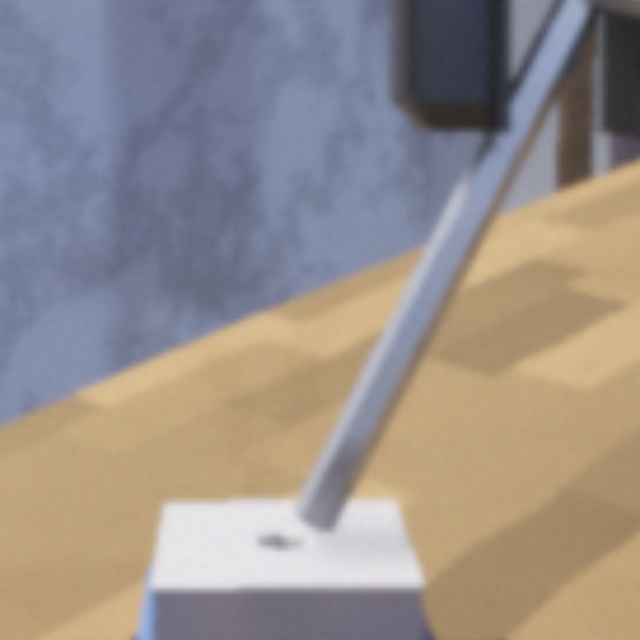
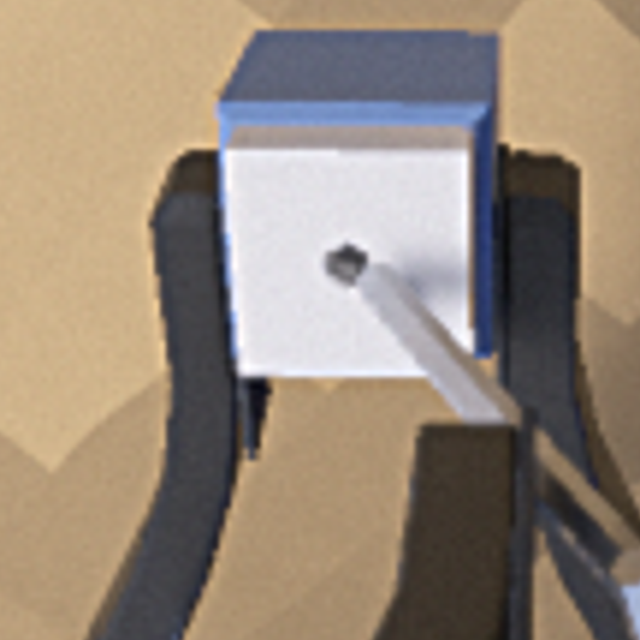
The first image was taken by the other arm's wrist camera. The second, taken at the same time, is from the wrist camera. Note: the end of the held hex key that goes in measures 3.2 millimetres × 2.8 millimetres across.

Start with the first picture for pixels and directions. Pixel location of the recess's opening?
(283, 540)
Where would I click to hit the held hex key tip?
(312, 523)
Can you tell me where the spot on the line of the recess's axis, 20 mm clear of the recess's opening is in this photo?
(283, 256)
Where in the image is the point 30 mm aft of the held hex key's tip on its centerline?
(511, 135)
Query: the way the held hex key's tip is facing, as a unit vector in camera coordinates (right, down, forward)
[-0.44, 0.85, 0.30]
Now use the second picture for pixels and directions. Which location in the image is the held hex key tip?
(374, 280)
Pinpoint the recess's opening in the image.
(349, 267)
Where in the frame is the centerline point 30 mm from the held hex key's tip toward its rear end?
(551, 482)
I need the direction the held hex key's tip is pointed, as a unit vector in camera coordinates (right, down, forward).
[-0.45, -0.41, 0.79]
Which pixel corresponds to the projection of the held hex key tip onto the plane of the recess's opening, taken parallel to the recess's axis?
(376, 272)
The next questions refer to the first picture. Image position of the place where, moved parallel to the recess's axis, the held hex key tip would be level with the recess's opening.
(311, 542)
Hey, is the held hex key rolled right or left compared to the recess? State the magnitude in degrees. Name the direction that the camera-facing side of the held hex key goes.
Hard to tell from this view: probably between 11° left and 24° right. A closer look or another angle would help.
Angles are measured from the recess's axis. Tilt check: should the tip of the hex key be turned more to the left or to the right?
right
